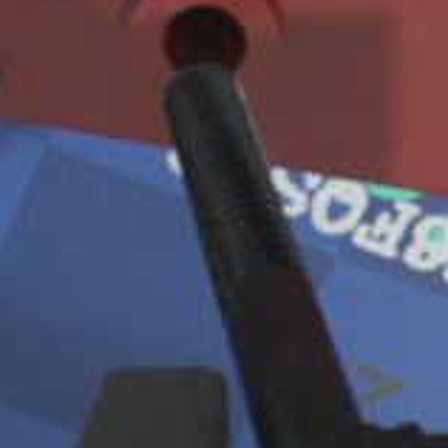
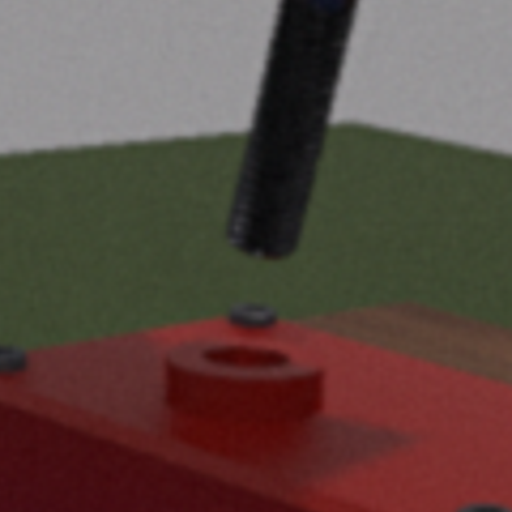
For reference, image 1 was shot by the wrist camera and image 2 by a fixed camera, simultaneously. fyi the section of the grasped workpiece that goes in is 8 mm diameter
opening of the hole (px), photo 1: [204, 43]
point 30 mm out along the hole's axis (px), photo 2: [261, 72]
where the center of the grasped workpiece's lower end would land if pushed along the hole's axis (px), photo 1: [212, 39]
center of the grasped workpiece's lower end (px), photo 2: [261, 241]
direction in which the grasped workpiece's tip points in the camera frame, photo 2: [-0.19, 0.82, 0.53]
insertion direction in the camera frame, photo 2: [-0.05, 0.97, 0.26]
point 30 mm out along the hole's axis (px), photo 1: [167, 195]
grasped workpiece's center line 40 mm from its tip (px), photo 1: [307, 424]
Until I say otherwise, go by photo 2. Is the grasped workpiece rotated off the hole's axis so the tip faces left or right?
left
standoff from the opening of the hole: 12 mm
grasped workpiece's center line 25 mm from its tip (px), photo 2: [313, 24]
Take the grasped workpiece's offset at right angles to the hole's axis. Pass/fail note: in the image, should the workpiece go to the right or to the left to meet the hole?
To the left
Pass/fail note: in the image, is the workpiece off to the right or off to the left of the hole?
Off to the right
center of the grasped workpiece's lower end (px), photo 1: [199, 94]
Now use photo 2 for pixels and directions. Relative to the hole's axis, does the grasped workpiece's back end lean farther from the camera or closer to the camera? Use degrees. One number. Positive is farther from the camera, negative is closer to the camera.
-18
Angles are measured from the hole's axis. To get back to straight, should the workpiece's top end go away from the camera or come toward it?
Away
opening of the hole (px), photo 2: [245, 357]
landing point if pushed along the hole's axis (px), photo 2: [254, 357]
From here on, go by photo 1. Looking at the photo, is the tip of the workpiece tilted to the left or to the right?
To the left.
